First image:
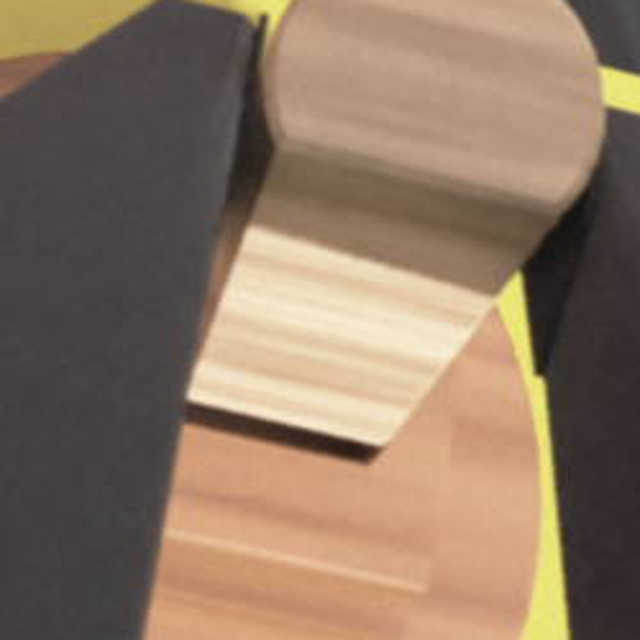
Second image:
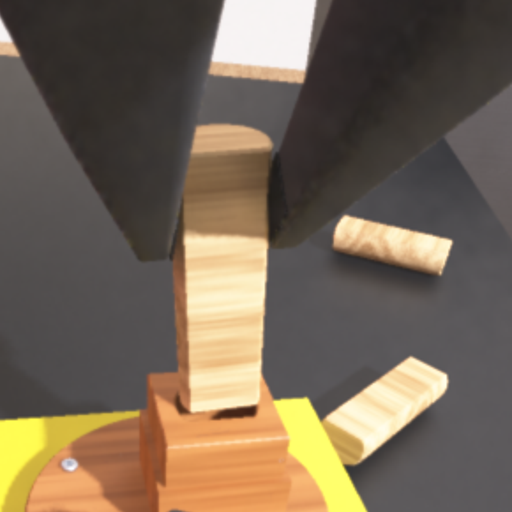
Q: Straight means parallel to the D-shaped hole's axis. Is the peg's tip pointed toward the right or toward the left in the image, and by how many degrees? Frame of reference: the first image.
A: Toward the right, 4.8°
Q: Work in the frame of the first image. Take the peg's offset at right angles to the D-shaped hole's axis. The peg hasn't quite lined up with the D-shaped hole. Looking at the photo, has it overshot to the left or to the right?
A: It has overshot to the right.
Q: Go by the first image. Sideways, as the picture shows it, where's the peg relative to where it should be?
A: Too far right
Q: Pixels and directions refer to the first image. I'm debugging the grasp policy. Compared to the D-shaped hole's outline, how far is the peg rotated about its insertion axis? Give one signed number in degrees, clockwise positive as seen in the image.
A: 1.5°
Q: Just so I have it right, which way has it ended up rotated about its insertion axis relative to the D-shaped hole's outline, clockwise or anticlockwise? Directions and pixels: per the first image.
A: Clockwise
